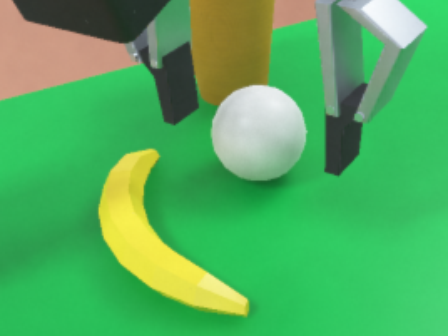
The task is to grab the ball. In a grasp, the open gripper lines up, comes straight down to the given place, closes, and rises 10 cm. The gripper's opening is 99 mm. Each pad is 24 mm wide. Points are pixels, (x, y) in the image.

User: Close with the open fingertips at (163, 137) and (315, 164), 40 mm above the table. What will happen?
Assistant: A finger catches its edge, and pushes it aside.
